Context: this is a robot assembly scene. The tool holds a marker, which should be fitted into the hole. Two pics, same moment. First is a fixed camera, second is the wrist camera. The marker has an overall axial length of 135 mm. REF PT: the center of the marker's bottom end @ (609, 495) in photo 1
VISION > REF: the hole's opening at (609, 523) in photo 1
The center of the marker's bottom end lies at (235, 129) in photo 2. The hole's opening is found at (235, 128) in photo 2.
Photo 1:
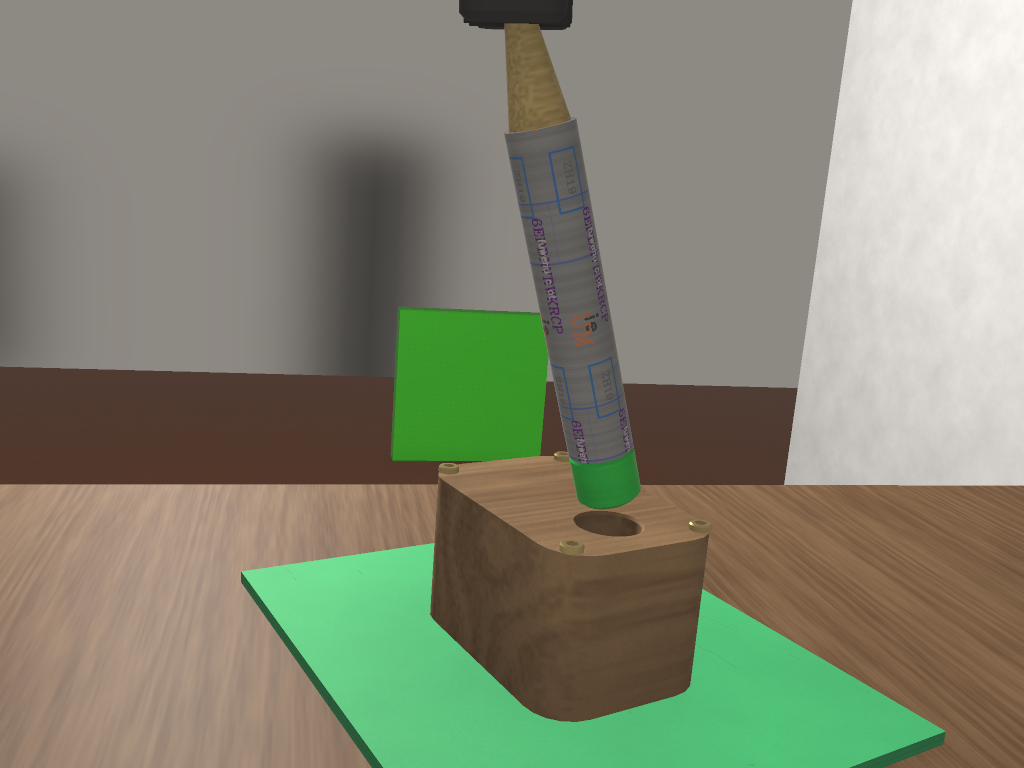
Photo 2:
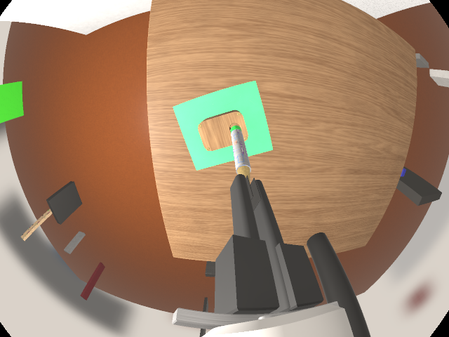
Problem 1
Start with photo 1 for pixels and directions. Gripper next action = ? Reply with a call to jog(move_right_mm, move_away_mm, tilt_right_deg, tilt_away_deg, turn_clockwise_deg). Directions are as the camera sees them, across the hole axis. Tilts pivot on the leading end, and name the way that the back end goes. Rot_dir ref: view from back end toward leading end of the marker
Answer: jog(0.6, 1.0, 15, 10, 0)
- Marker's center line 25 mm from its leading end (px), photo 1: (593, 407)
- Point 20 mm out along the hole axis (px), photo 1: (616, 450)
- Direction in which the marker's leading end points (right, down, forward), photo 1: [0.20, 0.92, 0.34]
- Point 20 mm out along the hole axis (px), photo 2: (235, 130)
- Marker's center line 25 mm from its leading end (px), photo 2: (237, 138)
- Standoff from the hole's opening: 8 mm
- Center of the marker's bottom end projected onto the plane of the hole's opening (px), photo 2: (235, 129)
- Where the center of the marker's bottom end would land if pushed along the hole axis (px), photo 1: (606, 524)
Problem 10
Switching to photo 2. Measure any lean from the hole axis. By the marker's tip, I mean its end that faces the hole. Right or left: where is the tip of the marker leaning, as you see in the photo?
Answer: left
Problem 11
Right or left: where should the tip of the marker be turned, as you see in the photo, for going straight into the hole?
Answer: right
